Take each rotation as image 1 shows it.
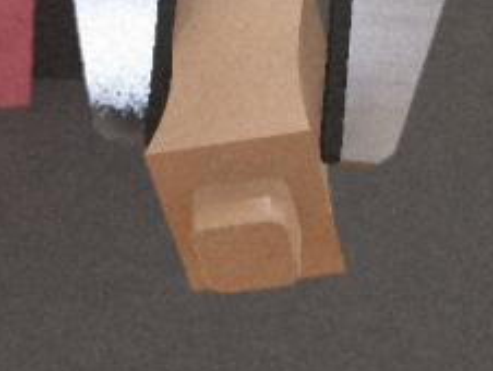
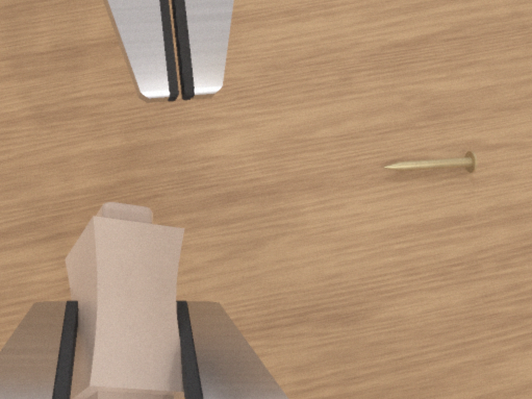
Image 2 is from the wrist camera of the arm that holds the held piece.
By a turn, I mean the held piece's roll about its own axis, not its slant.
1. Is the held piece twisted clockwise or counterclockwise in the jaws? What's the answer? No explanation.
Counterclockwise
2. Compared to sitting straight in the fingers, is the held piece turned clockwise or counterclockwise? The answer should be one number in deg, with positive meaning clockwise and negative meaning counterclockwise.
-18
